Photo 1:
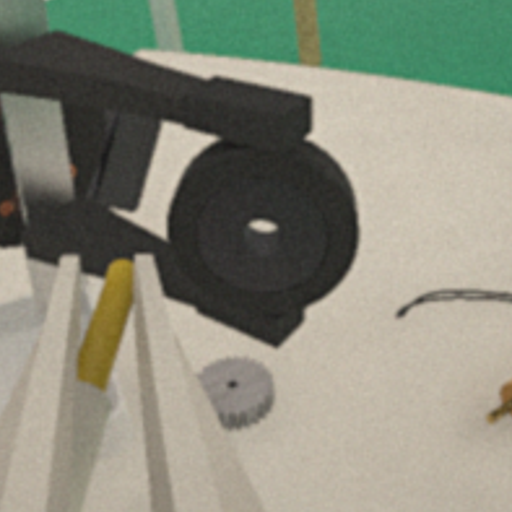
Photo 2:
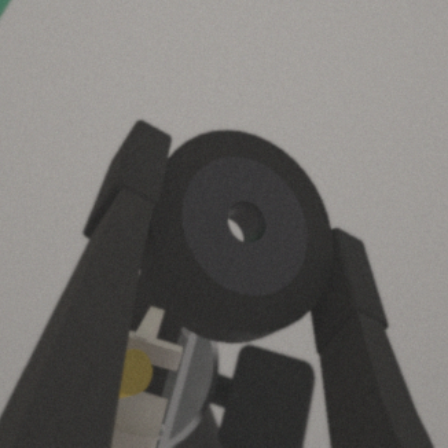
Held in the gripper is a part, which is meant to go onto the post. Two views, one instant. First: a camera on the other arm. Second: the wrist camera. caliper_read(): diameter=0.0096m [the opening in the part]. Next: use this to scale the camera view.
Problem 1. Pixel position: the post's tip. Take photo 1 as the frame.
(125, 273)

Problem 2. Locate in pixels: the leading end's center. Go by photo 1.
(261, 239)

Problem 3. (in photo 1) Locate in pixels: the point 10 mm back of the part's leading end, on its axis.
(264, 217)

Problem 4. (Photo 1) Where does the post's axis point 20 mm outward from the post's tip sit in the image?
(140, 228)

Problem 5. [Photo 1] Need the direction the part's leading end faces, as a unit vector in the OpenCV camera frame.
[-0.19, 0.52, -0.83]

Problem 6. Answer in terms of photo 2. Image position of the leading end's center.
(225, 238)

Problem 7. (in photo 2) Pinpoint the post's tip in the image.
(133, 371)

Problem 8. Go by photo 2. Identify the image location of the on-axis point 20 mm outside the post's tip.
(172, 358)

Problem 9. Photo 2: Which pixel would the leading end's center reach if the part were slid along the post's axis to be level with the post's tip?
(220, 241)

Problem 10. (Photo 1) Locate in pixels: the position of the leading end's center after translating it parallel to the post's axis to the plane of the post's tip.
(260, 246)

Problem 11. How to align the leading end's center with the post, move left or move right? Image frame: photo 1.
left

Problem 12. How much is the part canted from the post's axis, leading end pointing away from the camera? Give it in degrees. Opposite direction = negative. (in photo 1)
-3

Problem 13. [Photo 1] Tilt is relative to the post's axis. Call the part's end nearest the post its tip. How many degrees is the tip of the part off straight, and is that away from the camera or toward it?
3°, toward the camera

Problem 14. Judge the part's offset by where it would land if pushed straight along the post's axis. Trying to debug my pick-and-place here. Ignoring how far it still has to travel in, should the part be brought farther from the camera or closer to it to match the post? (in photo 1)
Farther

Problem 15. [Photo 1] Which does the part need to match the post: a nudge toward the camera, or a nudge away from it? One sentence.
It needs a nudge away from the camera.
